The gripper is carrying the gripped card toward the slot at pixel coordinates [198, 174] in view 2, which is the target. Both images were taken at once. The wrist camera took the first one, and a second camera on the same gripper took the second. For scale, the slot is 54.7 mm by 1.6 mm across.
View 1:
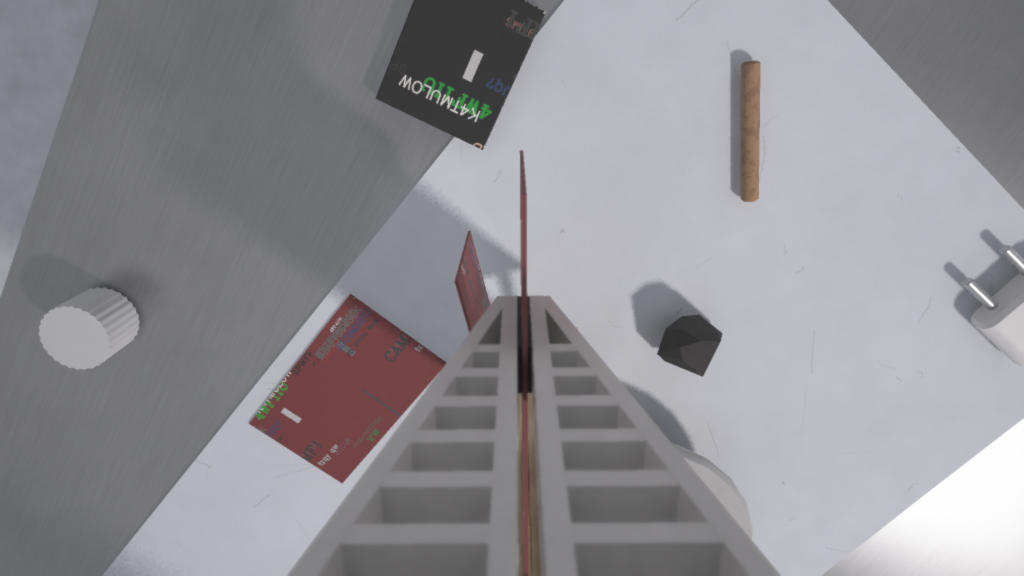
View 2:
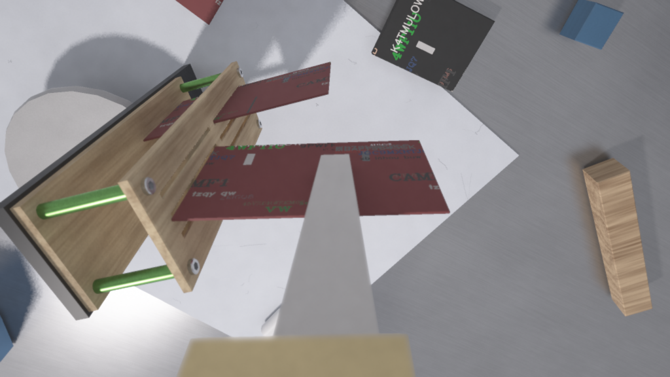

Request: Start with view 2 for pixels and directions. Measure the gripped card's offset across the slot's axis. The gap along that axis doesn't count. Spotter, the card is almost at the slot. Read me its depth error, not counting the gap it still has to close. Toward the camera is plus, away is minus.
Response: +3.0 mm
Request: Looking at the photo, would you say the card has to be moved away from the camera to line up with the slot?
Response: Yes
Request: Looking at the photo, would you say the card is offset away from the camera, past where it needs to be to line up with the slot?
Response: No
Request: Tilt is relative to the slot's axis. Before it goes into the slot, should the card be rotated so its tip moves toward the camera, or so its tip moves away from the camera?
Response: It should be rotated so its tip moves away from the camera.
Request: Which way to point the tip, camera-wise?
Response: Away from the camera.
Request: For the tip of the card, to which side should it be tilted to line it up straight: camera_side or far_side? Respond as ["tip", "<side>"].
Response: ["tip", "far_side"]
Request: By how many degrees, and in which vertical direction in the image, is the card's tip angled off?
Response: 12° up
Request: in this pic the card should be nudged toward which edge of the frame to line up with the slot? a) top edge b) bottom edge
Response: a
